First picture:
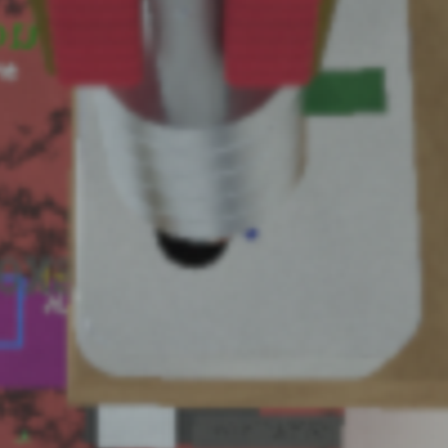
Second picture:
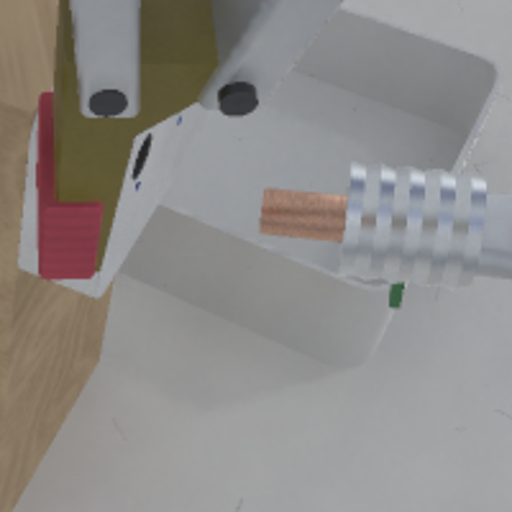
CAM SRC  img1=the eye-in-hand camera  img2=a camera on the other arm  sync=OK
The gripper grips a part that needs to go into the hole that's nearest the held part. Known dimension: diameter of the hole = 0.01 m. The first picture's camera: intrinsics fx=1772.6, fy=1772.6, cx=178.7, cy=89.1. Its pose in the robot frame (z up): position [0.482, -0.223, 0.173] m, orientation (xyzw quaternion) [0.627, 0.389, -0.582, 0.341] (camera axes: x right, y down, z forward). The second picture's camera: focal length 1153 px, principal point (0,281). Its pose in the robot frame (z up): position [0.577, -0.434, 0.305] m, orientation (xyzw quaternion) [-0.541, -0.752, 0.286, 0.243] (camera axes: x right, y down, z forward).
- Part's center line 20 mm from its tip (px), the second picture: (363,221)
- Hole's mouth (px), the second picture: (142,157)
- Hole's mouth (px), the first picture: (193,232)
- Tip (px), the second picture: (262,210)
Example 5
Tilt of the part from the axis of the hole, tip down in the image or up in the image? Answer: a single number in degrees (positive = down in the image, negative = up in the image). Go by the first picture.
11
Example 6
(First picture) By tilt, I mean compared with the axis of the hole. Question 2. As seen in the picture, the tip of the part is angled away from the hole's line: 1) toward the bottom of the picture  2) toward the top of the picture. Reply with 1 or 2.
1
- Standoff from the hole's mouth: 27.9 mm
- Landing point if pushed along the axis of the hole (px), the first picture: (191,258)
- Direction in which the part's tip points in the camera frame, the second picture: [-0.96, -0.12, 0.25]
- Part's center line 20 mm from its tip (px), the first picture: (205,133)
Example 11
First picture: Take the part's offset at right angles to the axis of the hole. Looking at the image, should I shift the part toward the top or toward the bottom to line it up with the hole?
Shift it toward the top of the image.
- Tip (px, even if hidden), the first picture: (213,207)
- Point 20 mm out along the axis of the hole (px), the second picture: (231,188)
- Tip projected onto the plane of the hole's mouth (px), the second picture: (135,166)
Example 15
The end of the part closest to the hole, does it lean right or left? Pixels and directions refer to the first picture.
It leans right.
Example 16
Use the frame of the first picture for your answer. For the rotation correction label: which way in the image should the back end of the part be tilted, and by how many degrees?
Right, 9°
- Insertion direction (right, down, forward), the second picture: [-0.89, -0.35, 0.27]
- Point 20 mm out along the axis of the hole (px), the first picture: (208,195)
